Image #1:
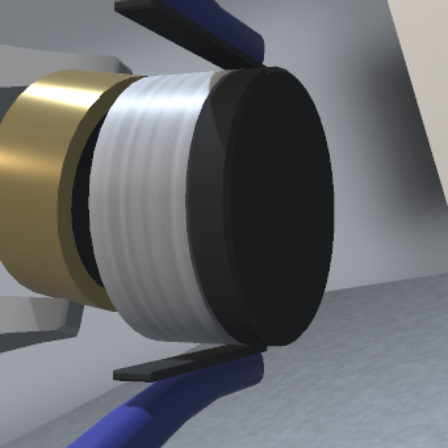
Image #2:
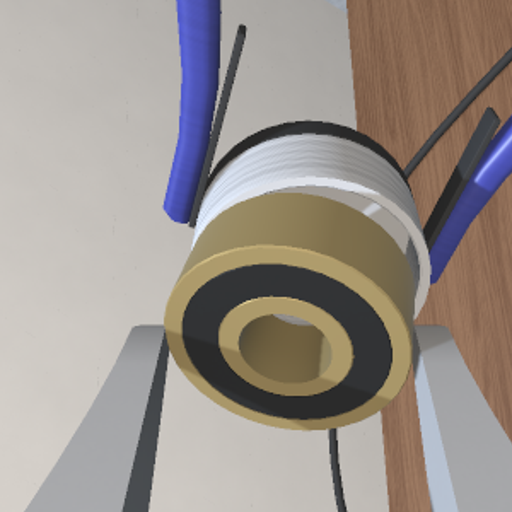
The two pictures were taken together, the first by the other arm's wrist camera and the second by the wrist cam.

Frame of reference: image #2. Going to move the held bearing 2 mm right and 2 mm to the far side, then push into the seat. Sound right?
Not yet. Swing the held bearing's rear end 10° right, pivoting on its leading end. Then make that move, and guide it straight in.

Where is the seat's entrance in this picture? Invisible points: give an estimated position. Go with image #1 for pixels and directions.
(169,209)

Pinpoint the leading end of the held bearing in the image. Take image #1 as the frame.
(141,196)

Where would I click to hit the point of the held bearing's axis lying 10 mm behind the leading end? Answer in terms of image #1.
(98,189)

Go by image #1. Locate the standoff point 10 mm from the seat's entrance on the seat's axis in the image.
(123,210)

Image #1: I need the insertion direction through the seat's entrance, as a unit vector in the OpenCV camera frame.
[0.94, 0.01, -0.33]

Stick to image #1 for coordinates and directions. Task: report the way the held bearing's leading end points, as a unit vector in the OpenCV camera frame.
[0.91, 0.17, -0.38]

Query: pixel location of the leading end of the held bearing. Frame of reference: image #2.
(299,293)

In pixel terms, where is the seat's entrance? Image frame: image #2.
(308,285)

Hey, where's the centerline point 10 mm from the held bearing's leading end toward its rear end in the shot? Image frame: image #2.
(290,327)

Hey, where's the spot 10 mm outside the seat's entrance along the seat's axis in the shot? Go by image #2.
(310,318)

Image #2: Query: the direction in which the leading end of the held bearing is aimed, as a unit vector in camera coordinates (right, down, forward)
[0.17, -0.66, 0.73]

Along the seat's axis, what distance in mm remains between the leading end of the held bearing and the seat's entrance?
5 mm

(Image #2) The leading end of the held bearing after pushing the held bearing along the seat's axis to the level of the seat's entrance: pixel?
(299,277)

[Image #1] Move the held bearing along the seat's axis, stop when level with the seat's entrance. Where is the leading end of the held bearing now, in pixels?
(165,195)
